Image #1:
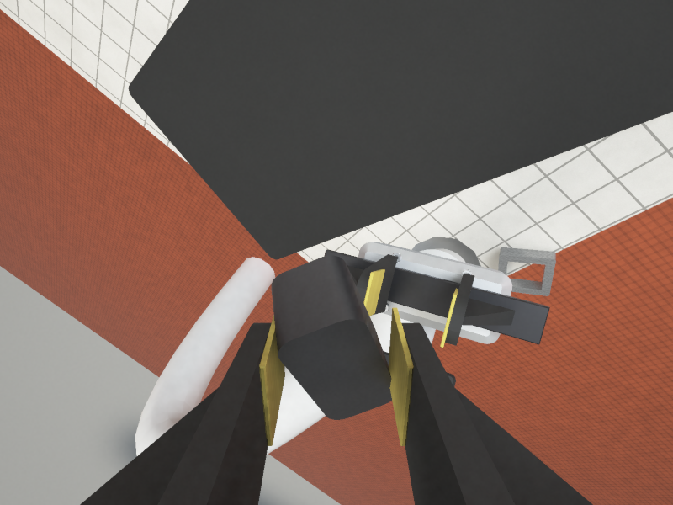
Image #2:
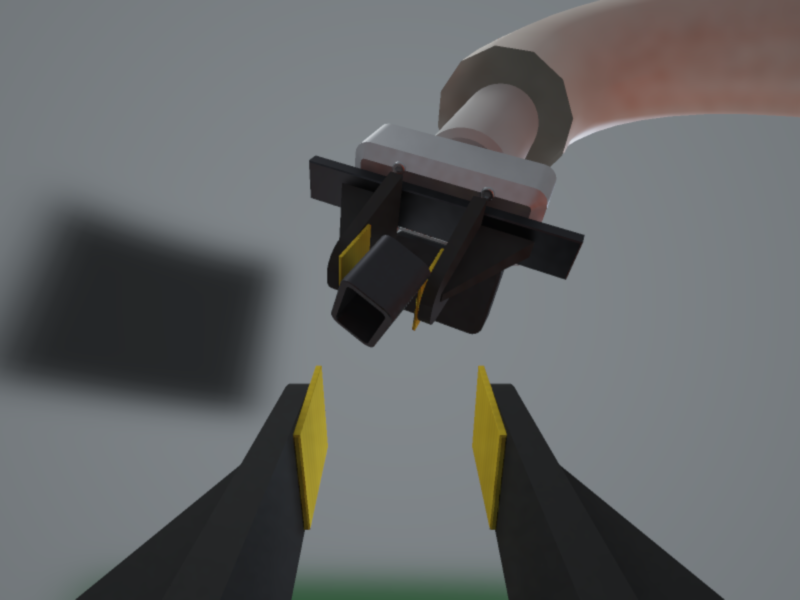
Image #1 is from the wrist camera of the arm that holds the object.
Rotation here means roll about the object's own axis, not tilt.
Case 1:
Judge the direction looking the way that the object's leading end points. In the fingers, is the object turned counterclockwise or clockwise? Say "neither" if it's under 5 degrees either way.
counterclockwise

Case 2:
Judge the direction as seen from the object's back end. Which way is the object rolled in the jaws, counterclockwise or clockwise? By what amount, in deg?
counterclockwise, 19 degrees

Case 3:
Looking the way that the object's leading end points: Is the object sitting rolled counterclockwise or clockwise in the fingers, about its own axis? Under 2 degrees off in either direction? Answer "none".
counterclockwise
